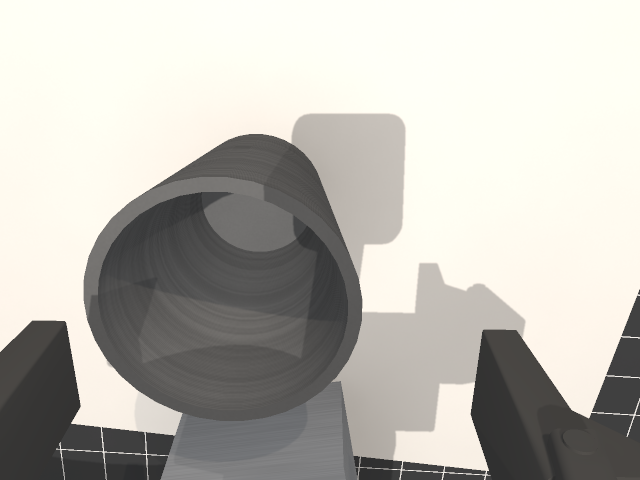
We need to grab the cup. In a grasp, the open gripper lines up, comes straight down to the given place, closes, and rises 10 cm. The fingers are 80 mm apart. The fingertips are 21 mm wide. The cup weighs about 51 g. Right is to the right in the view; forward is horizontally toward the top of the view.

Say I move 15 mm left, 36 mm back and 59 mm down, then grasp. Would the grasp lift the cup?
No
